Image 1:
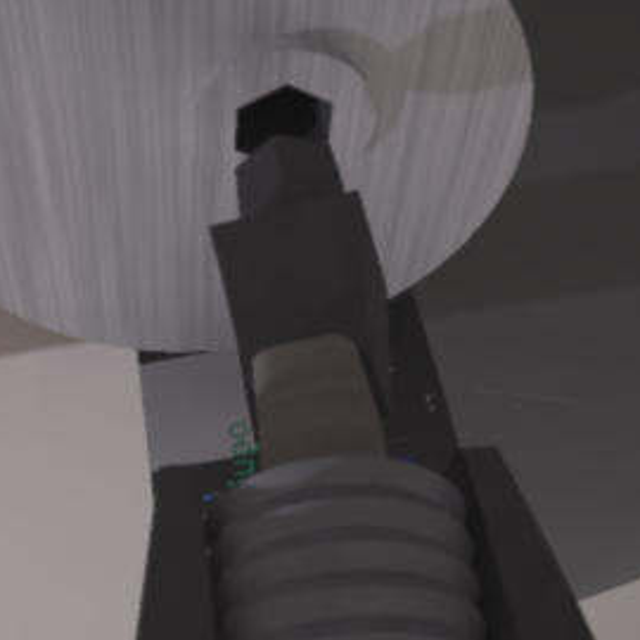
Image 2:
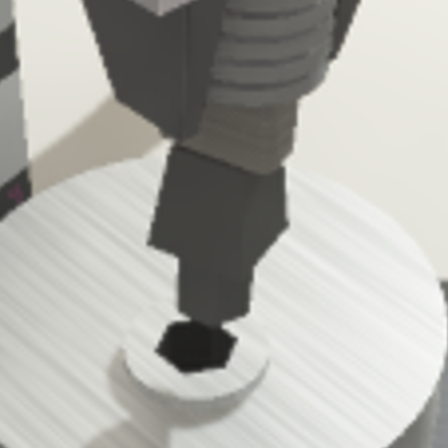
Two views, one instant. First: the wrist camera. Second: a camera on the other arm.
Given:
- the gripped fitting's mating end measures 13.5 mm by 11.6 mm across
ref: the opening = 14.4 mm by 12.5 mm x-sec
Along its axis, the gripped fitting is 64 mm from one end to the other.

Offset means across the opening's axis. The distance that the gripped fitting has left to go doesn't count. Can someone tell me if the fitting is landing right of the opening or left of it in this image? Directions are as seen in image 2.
It's landing right of it.

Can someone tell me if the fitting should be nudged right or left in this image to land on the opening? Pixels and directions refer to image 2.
It should be nudged left.

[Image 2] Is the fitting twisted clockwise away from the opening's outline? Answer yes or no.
No

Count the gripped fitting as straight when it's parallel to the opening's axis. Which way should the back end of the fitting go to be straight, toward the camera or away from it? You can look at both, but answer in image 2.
Toward the camera, by 3°.

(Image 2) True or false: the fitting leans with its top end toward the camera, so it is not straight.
False

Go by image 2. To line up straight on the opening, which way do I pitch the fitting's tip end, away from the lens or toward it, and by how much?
Away from the lens, 3°

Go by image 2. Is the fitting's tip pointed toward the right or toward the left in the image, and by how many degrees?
Toward the left, 3°

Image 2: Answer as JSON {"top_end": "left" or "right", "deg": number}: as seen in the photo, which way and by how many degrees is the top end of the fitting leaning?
{"top_end": "right", "deg": 3}

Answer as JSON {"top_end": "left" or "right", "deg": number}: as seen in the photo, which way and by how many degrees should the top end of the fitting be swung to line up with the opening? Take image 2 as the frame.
{"top_end": "left", "deg": 3}

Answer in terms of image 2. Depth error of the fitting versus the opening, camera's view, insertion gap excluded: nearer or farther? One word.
nearer

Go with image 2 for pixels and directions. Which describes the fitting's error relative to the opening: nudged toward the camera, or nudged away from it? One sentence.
It's nudged toward the camera.
